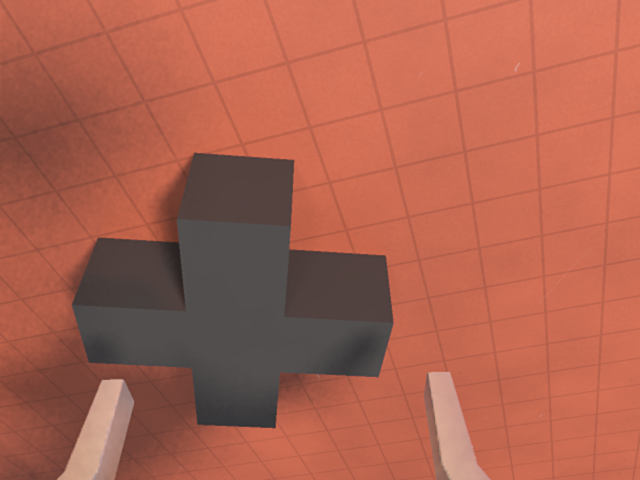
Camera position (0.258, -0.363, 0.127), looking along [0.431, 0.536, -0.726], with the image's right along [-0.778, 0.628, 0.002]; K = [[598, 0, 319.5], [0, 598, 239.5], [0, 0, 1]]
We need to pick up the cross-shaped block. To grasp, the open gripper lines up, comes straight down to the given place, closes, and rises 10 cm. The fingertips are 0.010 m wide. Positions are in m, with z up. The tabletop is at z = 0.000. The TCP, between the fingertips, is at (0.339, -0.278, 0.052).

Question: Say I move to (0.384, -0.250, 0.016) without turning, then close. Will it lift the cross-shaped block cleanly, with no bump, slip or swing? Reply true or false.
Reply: true

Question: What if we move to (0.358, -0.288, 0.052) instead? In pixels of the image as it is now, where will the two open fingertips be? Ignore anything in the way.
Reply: (41, 400) and (330, 393)

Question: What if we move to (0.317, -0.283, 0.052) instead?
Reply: (179, 343) and (506, 335)

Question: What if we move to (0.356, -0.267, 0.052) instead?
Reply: (122, 434) and (391, 429)
